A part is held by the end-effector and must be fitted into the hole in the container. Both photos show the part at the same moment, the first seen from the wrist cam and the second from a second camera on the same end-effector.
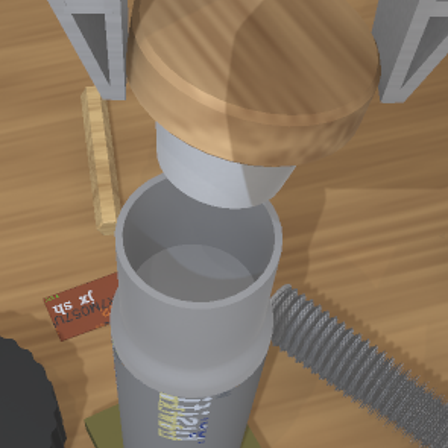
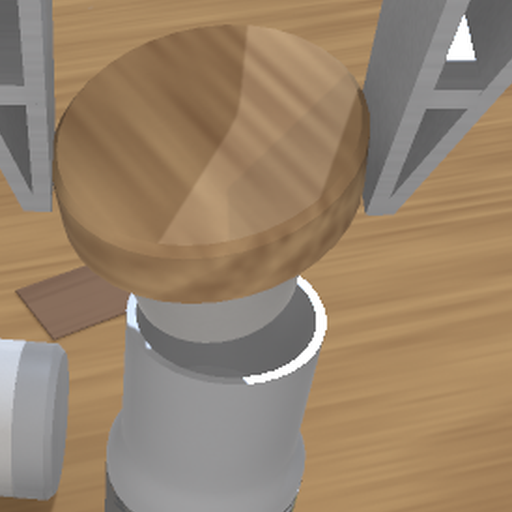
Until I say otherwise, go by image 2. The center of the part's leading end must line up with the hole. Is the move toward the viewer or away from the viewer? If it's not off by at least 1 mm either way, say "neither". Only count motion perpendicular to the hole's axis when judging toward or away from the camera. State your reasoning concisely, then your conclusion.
Image 2: leading end at (215, 277), hole at (225, 313)
Image 1: leading end at (221, 159), hole at (198, 235)
Let g be the gap along the axis, d the offset away from image 2's camera, and s the offset to the right in image 2
s ≈ -2.3 mm
In image 2 it looks 4.6 mm out along the axis: 0.78 g + 0.63 d + 0.01 s = 4.6
In image 1 it looks 12.9 mm out along the axis: 0.58 g - 0.82 d + 0.06 s = 12.9
Solving: g = 11.9 mm, d = -7.5 mm
Final answer: away
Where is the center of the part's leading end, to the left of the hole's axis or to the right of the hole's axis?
left
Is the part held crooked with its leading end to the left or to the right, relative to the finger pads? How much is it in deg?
right, 9°
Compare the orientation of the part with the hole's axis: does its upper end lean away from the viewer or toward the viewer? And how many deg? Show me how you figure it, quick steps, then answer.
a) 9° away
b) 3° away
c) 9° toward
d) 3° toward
If it were straight, the part would be seen about 53° from end-on
It's seen about 44° from end-on
Its upper end leans 53 - 44 = 9° toward the viewer, so its leading end points away from the viewer
Final answer: c
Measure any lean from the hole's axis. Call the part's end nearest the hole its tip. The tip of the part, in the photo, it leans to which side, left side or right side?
right
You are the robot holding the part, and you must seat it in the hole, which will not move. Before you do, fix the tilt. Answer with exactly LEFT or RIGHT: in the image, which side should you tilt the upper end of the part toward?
RIGHT
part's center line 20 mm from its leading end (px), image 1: (253, 55)
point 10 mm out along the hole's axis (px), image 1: (201, 200)
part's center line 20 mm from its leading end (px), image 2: (207, 158)
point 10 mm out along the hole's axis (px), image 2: (234, 258)
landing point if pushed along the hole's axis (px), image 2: (206, 345)
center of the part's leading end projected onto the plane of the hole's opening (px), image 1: (216, 203)
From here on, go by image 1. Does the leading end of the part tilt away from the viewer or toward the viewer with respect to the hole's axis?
toward
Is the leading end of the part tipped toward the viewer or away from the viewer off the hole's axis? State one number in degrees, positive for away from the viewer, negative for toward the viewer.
-9
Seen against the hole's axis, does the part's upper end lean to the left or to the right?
right
